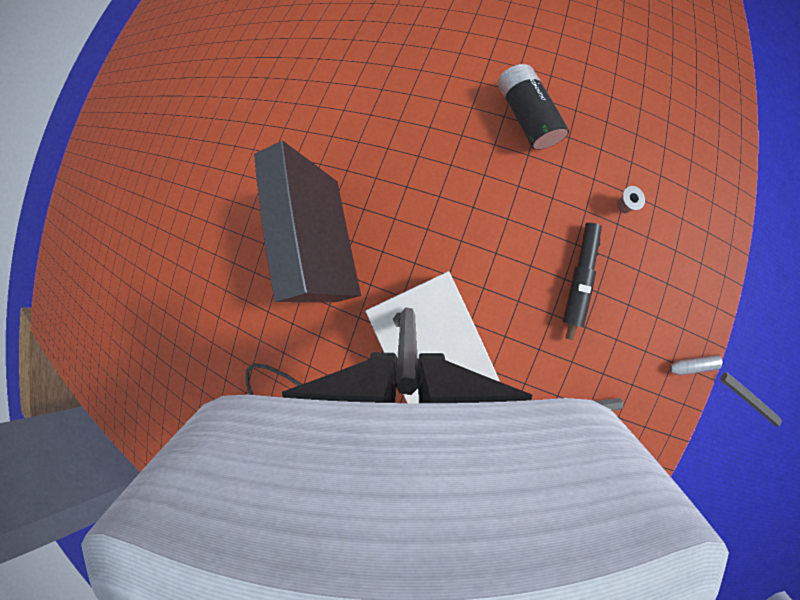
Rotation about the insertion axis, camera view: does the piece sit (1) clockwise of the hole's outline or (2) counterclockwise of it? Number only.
1
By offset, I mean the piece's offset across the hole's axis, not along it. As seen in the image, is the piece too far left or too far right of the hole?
Too far right
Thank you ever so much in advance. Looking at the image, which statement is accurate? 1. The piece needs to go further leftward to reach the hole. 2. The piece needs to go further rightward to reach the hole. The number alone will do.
1
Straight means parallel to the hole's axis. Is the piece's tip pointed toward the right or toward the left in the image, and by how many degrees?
Toward the left, 6.6°
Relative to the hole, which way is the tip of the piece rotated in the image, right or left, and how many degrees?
Left, 6.6 degrees
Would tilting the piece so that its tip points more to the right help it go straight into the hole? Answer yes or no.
yes
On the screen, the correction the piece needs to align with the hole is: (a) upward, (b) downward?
(b) downward
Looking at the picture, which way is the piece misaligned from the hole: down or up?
Up
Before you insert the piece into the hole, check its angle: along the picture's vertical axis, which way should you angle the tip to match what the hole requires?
Down
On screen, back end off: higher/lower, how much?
Lower, 17.4°
